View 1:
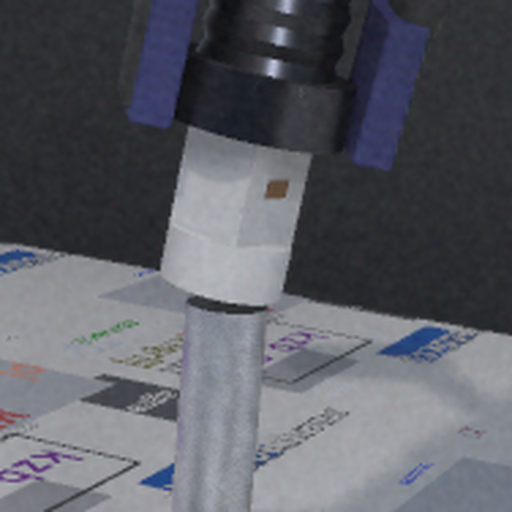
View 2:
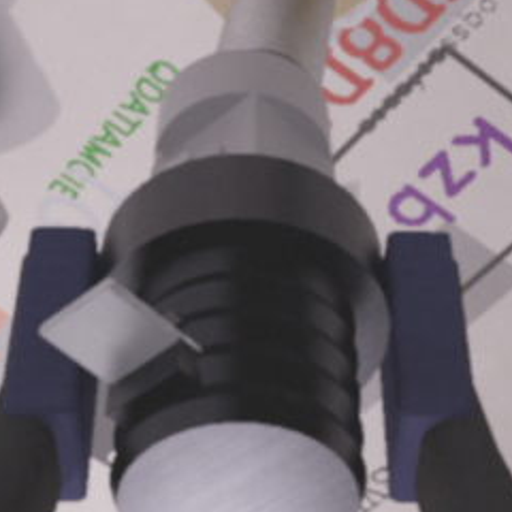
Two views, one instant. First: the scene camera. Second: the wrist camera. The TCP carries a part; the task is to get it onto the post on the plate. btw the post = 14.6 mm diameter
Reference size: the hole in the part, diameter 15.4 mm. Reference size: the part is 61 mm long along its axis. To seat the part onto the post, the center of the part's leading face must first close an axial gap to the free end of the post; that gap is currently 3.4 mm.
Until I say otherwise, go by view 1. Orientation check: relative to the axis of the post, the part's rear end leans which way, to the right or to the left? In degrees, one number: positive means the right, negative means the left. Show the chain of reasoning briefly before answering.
Leading end at (220, 286)
30 mm back along its center line: (256, 114)
If it were straight, that would be at (233, 110)
The difference has a component of 23.1 px to the right
At about 5.98 px/mm, that's 23.1 / 5.98 = 3.9 mm
Its rear end leans asin(3.9 / 30) = 7° that way, so its leading end points to the left
Answer: 7
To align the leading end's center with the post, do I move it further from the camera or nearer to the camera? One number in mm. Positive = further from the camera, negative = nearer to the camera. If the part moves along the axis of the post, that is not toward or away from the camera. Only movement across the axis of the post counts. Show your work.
View 1: leading end at (220, 286), post at (227, 304)
View 2: leading end at (243, 120), post at (261, 99)
Let g be the gap along the axis, d the offset away from view 1's camera, and s the offset to the right in view 1
s ≈ -1.5 mm
In view 1 it looks 3.0 mm out along the axis: 0.97 g + 0.22 d = 3.0
In view 2 it looks 3.0 mm out along the axis: 0.53 g - 0.85 d + 0.02 s = 3.0
Solving: g = 3.4 mm, d = -1.4 mm
Answer: 1.4
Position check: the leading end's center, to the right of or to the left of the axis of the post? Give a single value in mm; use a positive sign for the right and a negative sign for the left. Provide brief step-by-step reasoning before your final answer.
Leading end at (220, 286), post at (227, 304)
Gap along the axis ≈ 3.4 mm
Pushed straight on, it lands at (218, 305)
Its miss has a component of 8.7 px to the left
Scale that way ≈ 5.73 px/mm
Offset = 8.7 / 5.73 = 1.5 mm
Answer: -1.5
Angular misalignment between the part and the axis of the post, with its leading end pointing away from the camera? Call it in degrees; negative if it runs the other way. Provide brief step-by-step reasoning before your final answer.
If it were straight, the part would be seen about 78° from end-on
It's seen about 76° from end-on
Its rear end leans 78 - 76 = 2° nearer to the camera, so its leading end points further from the camera
Answer: 2
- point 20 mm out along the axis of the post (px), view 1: (236, 189)
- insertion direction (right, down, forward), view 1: [-0.09, 0.92, 0.37]
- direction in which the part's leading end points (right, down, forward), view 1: [-0.22, 0.90, 0.39]
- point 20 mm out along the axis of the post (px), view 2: (240, 190)
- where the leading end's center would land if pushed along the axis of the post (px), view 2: (247, 106)
